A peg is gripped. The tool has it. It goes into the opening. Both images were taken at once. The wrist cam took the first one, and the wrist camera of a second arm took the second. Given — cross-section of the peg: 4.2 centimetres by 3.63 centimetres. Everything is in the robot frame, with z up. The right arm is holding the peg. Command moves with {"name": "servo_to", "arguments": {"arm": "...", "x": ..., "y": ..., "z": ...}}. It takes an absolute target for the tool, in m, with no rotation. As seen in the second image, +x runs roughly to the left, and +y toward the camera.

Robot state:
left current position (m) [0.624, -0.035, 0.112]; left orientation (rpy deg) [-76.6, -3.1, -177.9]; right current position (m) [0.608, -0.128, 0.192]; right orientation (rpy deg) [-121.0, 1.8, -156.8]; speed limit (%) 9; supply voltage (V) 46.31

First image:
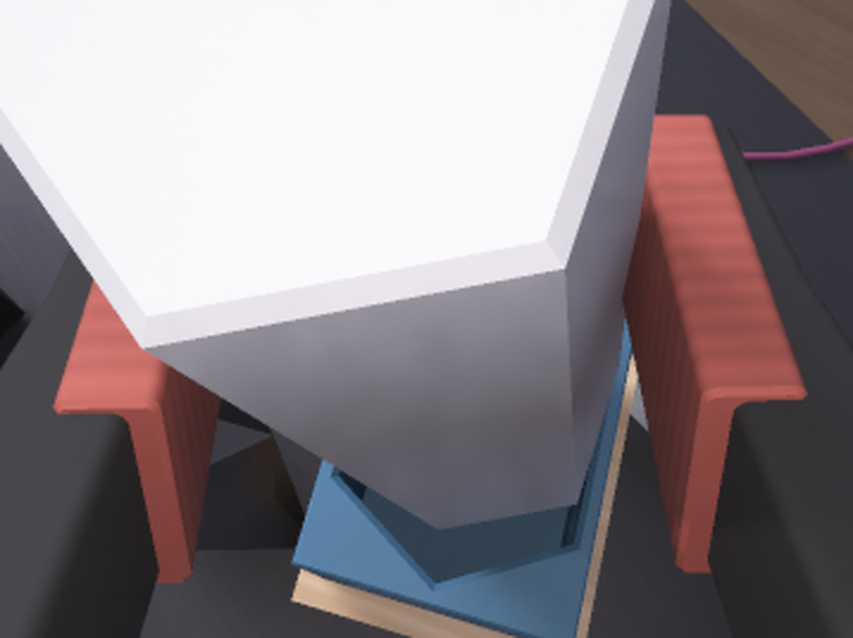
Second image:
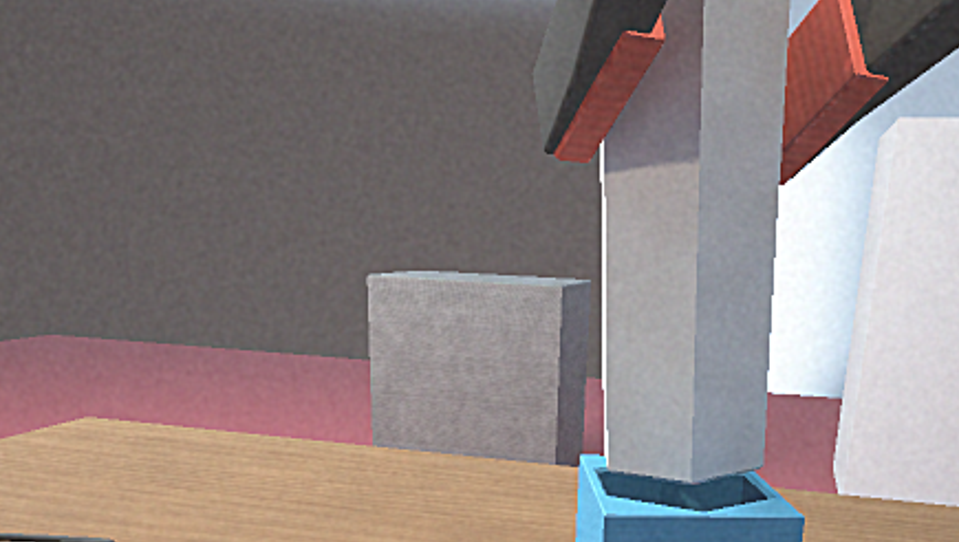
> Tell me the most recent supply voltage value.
46.31 V
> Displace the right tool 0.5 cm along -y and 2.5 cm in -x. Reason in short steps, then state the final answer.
Now at [0.608, -0.128, 0.192]
Move by [-0.025, -0.005, 0.000]
x: 0.608 - 0.025 = 0.583
y: -0.128 - 0.005 = -0.133
z: 0.192 + 0.000 = 0.192
So: {"name": "servo_to", "arguments": {"arm": "right", "x": 0.583, "y": -0.133, "z": 0.192}}
